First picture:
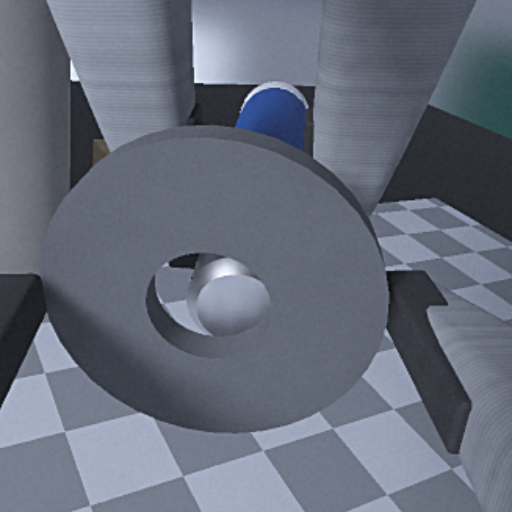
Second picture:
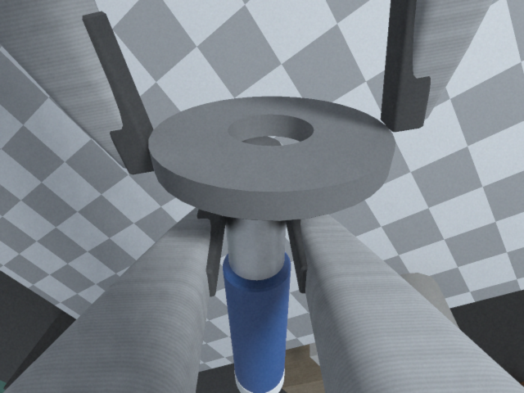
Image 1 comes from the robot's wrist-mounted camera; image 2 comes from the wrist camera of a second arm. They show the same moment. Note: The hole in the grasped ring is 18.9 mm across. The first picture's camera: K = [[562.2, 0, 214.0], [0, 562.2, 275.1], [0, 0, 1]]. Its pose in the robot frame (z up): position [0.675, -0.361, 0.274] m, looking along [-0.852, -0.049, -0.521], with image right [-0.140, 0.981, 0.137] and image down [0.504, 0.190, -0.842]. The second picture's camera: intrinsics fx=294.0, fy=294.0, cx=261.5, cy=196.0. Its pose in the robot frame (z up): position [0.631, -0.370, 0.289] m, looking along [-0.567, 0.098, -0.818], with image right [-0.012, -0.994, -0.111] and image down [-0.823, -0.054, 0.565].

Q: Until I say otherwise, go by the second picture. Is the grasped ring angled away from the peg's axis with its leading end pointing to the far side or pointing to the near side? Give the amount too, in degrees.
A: 0 degrees
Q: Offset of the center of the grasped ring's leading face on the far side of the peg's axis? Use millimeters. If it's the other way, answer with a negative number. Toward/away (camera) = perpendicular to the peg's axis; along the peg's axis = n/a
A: -4.0
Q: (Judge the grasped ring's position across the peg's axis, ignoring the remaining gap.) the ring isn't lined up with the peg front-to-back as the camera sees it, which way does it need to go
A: back, away from the camera
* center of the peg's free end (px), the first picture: (237, 310)
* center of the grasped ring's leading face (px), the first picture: (213, 288)
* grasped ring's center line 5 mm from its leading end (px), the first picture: (208, 305)
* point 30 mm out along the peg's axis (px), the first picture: (209, 458)
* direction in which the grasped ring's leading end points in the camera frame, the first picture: [0.14, -0.51, 0.85]
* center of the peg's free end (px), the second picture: (253, 145)
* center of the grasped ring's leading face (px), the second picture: (270, 151)
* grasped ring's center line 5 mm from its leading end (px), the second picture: (270, 131)
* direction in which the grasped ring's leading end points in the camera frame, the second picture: [0.01, 0.83, 0.56]
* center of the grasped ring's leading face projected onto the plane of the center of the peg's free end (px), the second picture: (270, 152)
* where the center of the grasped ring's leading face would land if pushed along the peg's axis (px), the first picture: (213, 287)
